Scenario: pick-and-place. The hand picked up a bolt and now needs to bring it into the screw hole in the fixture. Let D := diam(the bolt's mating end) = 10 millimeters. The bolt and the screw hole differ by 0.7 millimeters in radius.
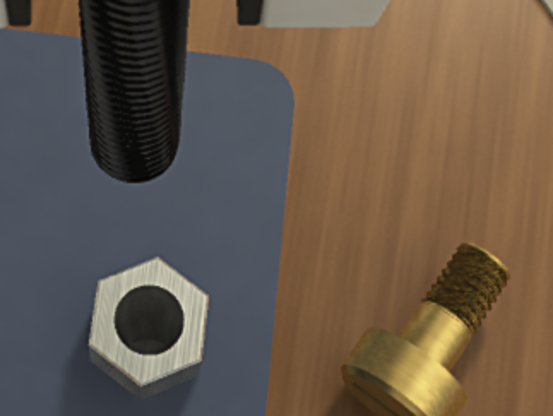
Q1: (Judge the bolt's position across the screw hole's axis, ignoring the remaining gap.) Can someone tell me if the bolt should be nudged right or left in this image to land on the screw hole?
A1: It should be nudged right.
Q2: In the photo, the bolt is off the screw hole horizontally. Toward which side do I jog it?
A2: The right side
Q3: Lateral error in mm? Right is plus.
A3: -2.2 mm
